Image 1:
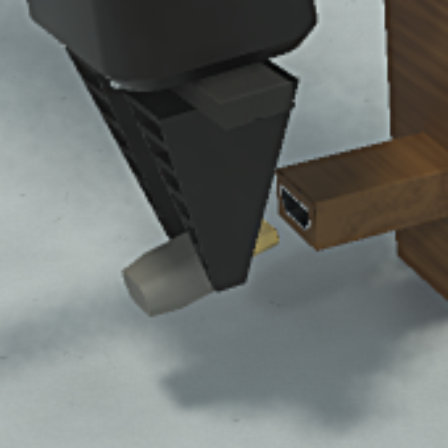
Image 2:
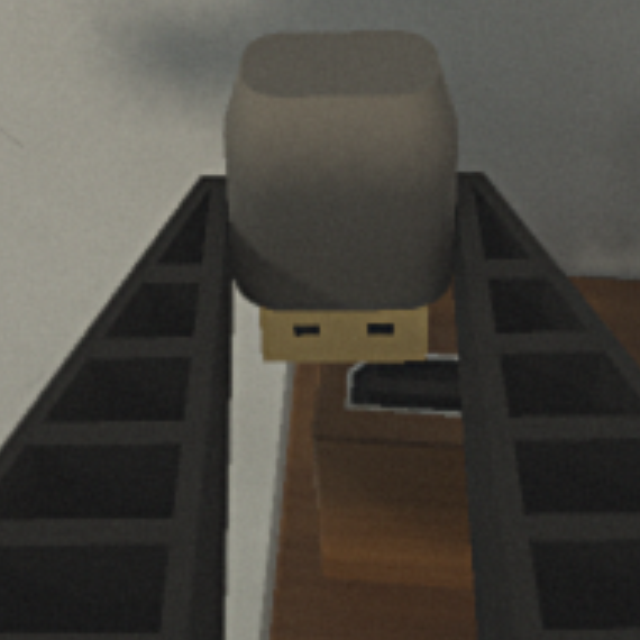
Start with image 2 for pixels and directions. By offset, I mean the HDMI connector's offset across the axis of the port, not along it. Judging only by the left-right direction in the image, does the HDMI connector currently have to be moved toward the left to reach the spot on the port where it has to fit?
No
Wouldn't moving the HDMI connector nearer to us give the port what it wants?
No
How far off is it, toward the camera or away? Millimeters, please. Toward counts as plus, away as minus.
+1.2 mm
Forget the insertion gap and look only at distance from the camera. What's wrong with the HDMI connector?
Too close to the camera.
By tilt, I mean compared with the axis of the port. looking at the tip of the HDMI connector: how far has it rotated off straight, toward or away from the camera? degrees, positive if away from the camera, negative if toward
-13.1°
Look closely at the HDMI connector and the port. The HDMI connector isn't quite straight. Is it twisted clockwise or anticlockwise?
anticlockwise
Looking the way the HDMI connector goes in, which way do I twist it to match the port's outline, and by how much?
Clockwise, 4.8°
